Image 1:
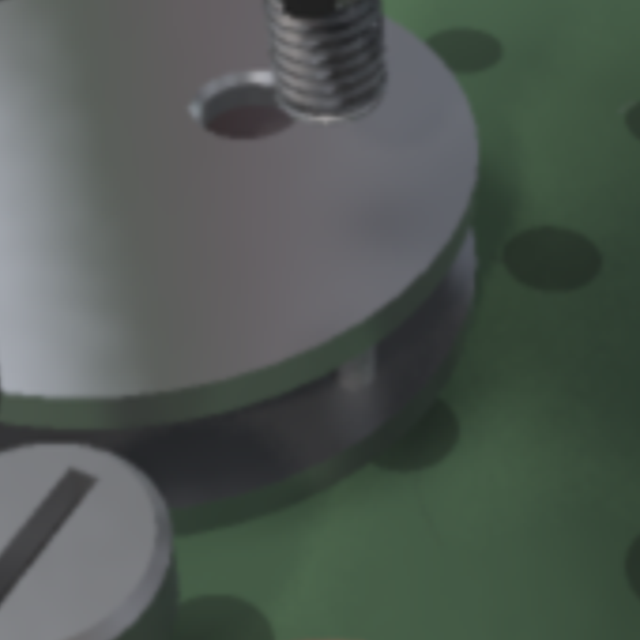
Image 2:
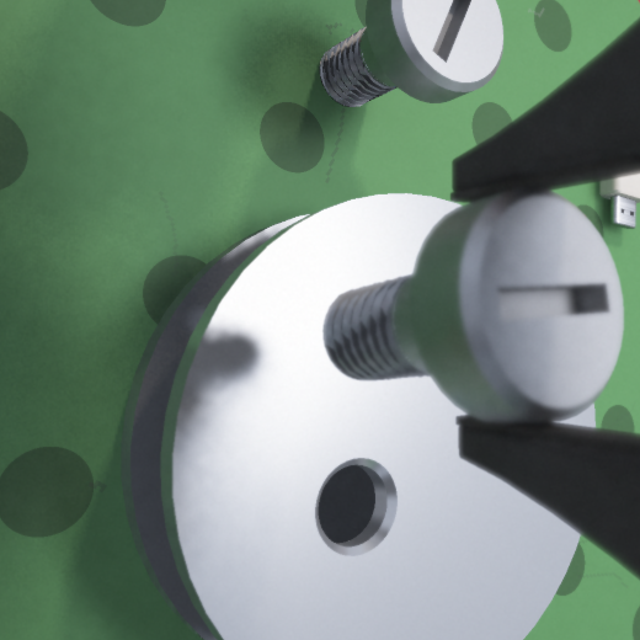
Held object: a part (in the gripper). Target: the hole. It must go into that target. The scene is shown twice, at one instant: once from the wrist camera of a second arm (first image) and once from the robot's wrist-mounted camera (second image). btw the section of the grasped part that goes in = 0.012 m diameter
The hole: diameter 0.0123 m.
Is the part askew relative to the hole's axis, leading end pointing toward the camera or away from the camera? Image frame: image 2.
Toward
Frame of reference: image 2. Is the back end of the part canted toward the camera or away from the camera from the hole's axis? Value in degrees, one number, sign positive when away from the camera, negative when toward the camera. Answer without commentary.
2
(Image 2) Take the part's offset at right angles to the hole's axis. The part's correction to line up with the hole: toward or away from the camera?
Away
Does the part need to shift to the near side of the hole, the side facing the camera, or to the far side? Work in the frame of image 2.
far
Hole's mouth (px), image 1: (248, 104)
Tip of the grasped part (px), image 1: (331, 90)
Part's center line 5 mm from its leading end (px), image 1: (327, 52)
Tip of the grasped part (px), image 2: (360, 335)
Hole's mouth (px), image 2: (357, 506)
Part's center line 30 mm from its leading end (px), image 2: (532, 305)
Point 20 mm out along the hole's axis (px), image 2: (437, 526)
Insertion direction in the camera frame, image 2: [-0.64, 0.06, 0.76]
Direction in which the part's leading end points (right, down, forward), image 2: [-0.67, 0.13, 0.73]
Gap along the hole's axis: 20 mm
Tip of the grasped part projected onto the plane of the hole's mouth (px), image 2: (286, 339)
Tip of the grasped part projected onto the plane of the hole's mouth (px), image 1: (337, 236)
